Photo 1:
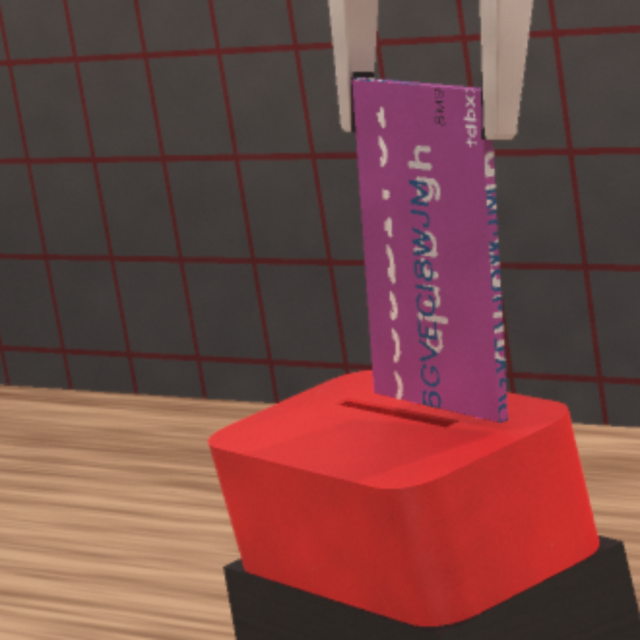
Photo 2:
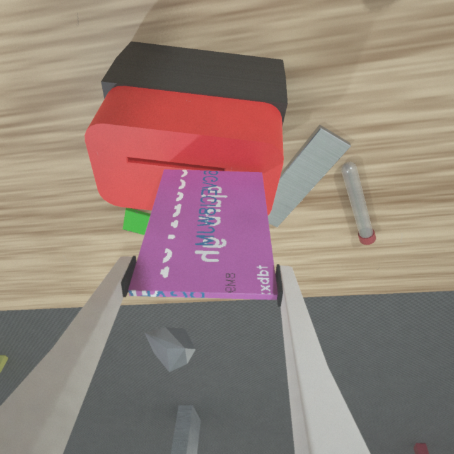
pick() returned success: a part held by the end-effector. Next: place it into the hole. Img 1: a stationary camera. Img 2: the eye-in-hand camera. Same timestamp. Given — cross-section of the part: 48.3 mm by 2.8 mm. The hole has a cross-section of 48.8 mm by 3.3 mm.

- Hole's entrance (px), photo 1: [395, 412]
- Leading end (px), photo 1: [439, 406]
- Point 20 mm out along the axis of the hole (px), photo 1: [375, 337]
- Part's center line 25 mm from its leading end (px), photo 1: [433, 306]
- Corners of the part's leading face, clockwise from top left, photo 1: [374, 393], [382, 391], [508, 420], [499, 423]
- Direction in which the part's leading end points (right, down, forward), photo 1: [0.06, 0.96, 0.28]
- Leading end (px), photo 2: [213, 173]
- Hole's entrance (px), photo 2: [175, 165]
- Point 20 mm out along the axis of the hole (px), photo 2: [168, 193]
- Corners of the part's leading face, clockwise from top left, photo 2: [164, 169], [262, 172], [261, 177], [164, 173]
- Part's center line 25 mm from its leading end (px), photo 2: [210, 201]
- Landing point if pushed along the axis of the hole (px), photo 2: [213, 168]
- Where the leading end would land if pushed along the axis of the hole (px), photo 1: [442, 419]

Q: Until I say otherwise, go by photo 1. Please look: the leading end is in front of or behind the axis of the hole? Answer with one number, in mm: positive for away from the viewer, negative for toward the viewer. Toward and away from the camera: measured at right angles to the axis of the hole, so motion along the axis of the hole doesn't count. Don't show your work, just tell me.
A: -15.7

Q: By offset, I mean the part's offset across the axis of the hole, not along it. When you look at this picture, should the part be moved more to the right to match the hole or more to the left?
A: left

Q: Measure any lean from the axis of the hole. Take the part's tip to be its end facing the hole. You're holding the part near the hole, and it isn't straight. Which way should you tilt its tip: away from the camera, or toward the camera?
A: away

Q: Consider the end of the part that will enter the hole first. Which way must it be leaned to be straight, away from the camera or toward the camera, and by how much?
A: Away from the camera, 3°

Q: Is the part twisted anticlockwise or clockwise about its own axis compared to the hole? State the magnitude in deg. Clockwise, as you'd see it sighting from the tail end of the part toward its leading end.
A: 4° anticlockwise

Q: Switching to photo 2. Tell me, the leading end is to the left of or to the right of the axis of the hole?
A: Right

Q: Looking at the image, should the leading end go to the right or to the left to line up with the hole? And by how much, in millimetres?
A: 18.7 mm left
